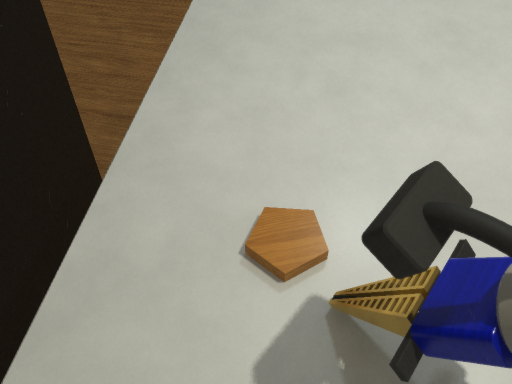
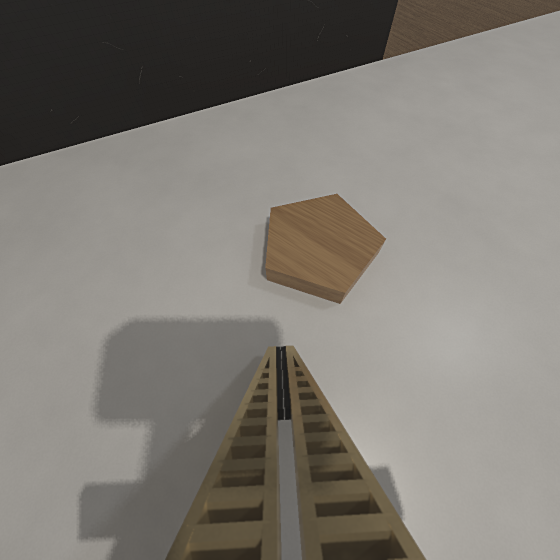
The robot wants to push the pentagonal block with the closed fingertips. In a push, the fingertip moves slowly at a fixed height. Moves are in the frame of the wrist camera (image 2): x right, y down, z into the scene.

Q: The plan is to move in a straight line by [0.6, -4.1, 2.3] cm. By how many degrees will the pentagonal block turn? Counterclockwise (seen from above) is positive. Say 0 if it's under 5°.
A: -8
